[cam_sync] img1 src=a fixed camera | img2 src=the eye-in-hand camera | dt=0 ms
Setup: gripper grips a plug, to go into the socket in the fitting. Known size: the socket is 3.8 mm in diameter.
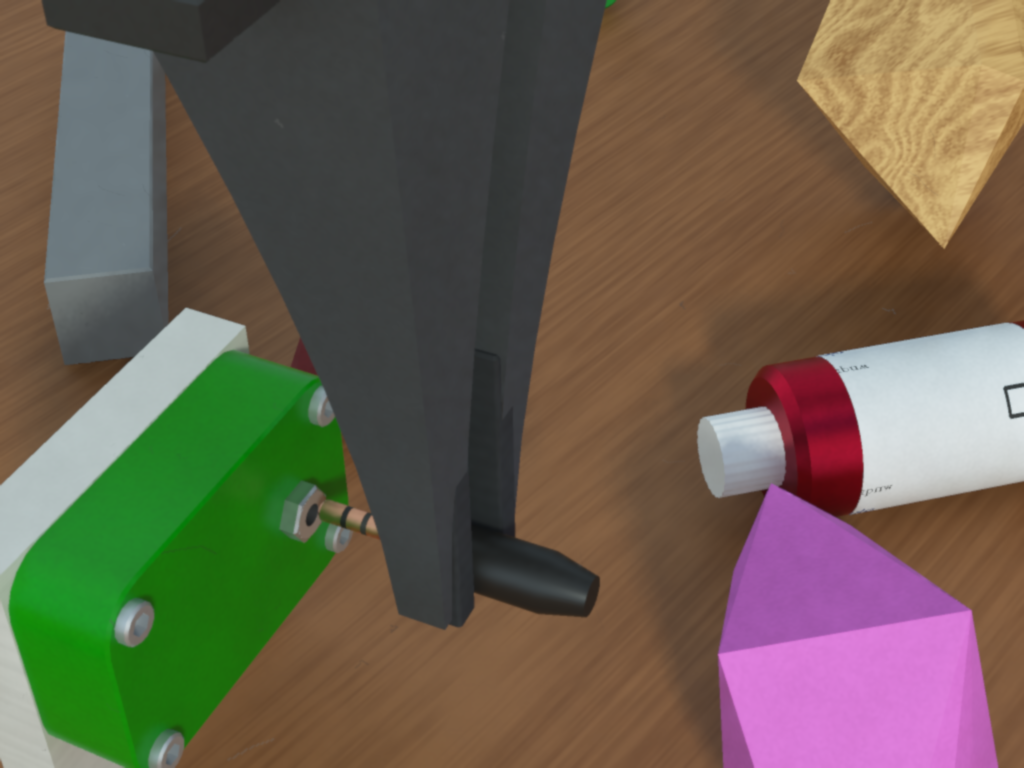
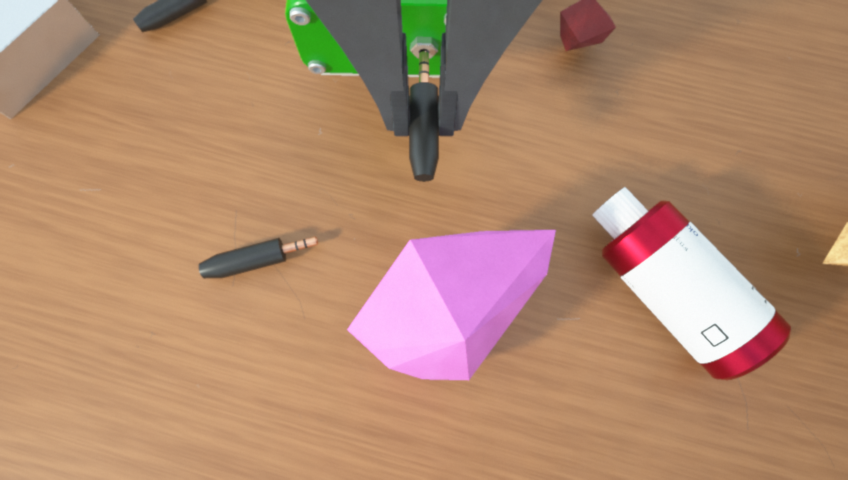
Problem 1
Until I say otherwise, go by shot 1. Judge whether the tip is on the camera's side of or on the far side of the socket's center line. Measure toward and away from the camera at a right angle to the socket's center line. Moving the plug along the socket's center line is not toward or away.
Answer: camera's side
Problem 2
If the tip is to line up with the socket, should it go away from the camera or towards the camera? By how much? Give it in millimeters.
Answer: away, 1.6 mm
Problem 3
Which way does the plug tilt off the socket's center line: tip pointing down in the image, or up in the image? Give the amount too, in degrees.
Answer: down, 1 degree
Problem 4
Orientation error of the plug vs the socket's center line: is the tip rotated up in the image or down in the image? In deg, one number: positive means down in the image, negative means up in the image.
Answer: 1
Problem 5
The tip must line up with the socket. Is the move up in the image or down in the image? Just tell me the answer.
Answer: down
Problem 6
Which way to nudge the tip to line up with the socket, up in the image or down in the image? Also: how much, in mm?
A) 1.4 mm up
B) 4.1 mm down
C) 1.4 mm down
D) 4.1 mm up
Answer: C
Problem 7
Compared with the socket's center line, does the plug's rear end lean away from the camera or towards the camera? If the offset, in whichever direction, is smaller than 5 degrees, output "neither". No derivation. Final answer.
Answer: neither
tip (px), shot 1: (322, 509)
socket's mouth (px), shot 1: (311, 514)
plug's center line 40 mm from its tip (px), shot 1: (557, 585)
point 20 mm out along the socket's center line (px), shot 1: (423, 554)
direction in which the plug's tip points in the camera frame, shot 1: [-0.91, -0.26, 0.33]
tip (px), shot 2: (423, 53)
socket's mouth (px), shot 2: (424, 51)
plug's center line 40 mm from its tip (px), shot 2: (424, 162)
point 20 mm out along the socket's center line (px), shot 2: (422, 103)
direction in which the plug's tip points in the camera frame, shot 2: [0.00, -0.96, 0.27]
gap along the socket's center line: 2.1 mm
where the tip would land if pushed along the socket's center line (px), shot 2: (424, 48)
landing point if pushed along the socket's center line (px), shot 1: (310, 505)
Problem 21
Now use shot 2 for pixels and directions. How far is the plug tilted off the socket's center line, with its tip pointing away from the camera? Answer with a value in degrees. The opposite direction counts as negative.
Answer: 0
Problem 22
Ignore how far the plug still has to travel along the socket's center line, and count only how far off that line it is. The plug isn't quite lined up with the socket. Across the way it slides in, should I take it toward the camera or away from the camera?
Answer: away
